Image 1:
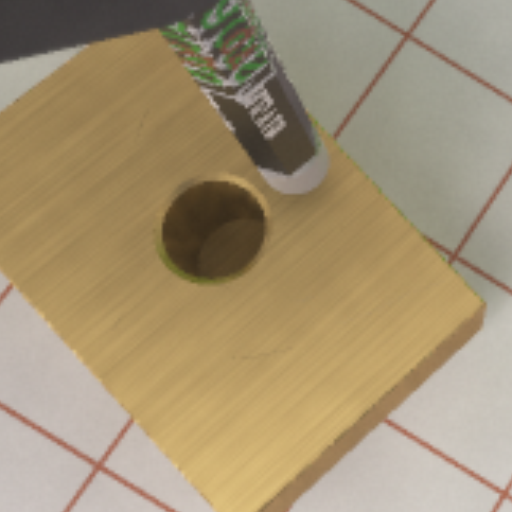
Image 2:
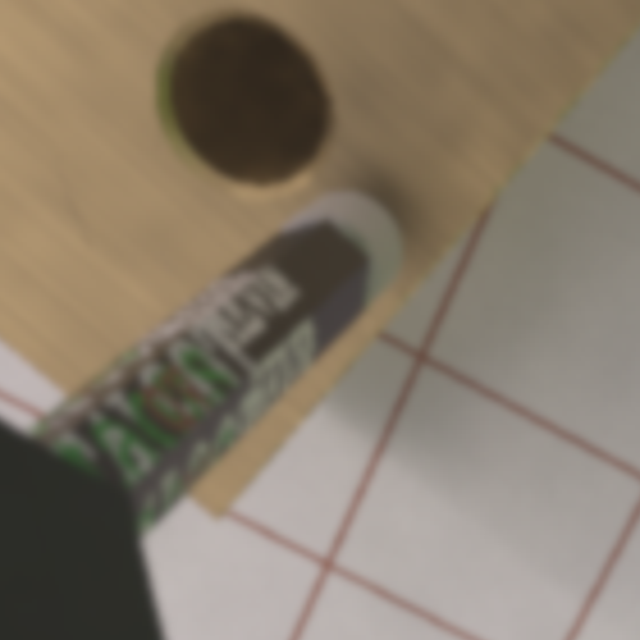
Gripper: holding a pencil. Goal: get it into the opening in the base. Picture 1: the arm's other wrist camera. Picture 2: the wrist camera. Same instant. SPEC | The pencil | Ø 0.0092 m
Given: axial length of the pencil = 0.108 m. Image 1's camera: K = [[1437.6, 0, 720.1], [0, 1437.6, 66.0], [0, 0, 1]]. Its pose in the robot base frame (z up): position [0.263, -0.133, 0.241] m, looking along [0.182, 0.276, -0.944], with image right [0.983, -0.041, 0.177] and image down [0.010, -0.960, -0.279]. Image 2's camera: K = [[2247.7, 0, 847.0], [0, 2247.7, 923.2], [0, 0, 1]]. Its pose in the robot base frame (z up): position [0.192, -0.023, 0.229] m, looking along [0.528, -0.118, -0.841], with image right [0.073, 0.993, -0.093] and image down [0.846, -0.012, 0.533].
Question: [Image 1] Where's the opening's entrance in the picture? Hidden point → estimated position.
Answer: [213, 228]
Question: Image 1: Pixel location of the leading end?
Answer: [296, 164]
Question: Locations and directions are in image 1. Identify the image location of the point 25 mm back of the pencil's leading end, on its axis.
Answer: [265, 112]
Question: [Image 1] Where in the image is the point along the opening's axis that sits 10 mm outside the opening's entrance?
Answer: [201, 215]
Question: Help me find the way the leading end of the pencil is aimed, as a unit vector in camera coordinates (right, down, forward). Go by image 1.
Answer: [-0.12, 0.32, 0.94]
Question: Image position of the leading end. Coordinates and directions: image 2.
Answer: [352, 244]
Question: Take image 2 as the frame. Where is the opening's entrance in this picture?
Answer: [244, 106]
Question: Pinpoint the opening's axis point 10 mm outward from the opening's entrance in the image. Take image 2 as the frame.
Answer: [206, 134]
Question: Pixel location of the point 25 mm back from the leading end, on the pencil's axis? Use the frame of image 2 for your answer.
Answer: [272, 316]
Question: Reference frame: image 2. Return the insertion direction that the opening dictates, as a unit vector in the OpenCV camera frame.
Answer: [0.09, -0.53, 0.84]
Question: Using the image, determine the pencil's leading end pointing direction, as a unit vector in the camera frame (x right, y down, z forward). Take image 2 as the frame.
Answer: [0.05, -0.49, 0.87]
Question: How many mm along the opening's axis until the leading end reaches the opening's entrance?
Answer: 3 mm
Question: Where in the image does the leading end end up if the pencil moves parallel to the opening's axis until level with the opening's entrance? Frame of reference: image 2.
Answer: [363, 233]
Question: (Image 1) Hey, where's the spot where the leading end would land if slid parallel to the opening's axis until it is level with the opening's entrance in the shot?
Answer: [298, 169]
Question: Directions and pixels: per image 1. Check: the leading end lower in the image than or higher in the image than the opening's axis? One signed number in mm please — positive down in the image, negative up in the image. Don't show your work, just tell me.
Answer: -9
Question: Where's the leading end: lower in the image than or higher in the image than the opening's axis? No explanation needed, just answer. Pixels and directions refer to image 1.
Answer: Higher
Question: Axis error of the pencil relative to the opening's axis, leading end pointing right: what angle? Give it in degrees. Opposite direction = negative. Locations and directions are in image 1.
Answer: +3
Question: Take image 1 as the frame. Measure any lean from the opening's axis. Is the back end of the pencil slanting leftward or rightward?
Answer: It slants leftward.
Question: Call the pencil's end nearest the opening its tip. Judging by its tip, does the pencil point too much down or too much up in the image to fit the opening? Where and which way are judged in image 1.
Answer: down
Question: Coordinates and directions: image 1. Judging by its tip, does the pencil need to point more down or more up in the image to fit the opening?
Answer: up
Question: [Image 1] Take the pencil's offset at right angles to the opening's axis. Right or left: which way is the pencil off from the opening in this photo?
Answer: It's off to the right.
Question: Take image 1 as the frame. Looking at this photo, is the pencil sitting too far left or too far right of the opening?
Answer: It's sitting too far right.
